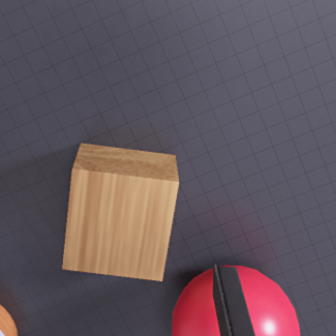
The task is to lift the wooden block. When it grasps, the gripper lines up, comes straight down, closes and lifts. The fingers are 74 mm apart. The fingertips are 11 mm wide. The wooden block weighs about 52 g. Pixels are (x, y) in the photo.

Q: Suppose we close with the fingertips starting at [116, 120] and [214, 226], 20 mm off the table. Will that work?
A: No.
